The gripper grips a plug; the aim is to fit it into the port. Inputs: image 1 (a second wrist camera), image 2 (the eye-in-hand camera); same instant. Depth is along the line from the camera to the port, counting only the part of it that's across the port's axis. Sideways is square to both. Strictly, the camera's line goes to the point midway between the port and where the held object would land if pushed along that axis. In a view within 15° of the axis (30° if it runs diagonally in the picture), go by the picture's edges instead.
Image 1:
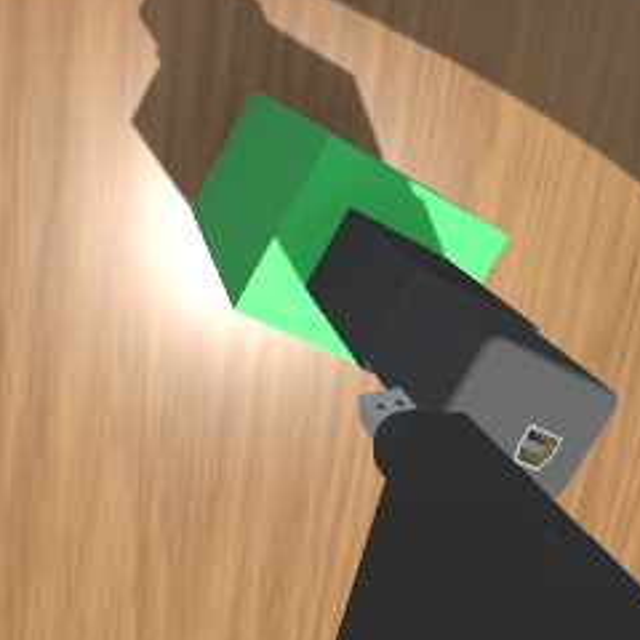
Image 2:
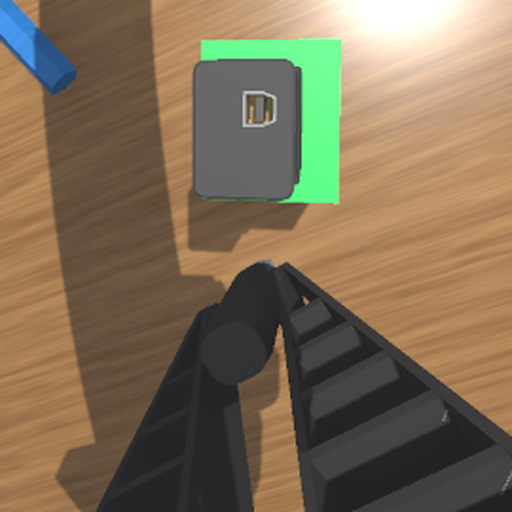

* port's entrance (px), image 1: [536, 448]
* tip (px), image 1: [378, 408]
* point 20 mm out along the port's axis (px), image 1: [587, 502]
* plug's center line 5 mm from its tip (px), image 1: [388, 421]
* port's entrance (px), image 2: [259, 109]
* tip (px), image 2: [264, 275]
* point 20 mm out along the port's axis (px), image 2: [252, 109]
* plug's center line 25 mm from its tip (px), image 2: [252, 304]
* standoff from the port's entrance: 8.1 mm
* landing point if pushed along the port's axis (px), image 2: [266, 266]
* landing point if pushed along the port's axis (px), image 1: [365, 389]
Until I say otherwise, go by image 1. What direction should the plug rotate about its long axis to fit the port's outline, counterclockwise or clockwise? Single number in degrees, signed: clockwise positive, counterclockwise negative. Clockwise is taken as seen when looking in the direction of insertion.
33
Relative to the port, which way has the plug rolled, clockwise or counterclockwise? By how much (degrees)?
33° counterclockwise
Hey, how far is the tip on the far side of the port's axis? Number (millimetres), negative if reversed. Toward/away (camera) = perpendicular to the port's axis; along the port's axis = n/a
-38.6
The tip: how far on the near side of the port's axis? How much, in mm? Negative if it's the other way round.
38.6
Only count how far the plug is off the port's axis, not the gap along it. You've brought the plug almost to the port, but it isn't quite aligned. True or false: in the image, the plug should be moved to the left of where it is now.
False
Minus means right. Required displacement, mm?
-18.5 mm
